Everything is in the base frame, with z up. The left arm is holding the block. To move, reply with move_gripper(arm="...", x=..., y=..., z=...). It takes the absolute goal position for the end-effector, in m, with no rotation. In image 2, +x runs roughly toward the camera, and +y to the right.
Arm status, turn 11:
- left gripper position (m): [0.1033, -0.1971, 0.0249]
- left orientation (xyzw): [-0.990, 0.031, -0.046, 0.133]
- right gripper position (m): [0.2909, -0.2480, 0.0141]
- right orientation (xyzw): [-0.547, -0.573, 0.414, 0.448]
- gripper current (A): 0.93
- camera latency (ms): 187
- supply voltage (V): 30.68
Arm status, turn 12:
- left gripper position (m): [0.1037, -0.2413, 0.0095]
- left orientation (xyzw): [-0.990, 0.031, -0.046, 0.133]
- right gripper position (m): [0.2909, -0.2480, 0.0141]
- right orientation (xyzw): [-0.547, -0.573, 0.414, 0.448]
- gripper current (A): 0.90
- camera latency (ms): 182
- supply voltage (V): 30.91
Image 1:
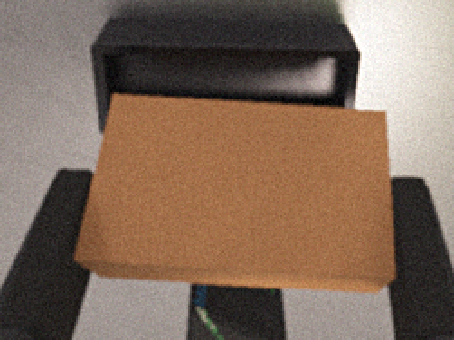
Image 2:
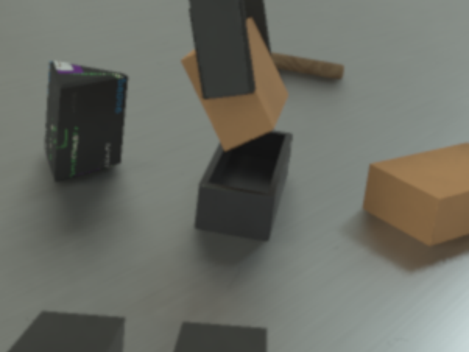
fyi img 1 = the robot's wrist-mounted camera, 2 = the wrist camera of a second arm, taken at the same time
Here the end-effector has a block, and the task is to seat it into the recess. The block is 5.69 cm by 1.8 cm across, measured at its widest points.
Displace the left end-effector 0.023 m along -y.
move_gripper(arm="left", x=0.1037, y=-0.2643, z=0.0095)

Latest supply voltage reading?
30.91 V
